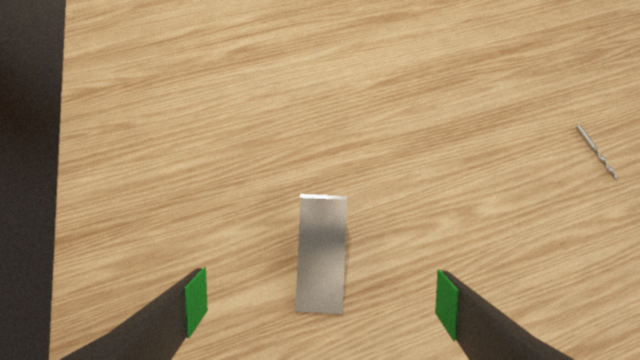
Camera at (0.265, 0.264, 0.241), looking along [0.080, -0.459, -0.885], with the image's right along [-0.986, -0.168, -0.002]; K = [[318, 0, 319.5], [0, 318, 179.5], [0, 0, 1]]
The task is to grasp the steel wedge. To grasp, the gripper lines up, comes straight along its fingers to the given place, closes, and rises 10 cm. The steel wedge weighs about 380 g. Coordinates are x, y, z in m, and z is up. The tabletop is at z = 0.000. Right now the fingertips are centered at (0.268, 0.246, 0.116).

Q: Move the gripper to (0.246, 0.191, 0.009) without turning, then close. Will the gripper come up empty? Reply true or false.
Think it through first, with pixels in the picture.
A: Open fingertips: (305, 243) and (421, 244)
Their height above the table: 0.009 m
Way in: a finger hits the steel wedge at (304, 261).
Answer: true
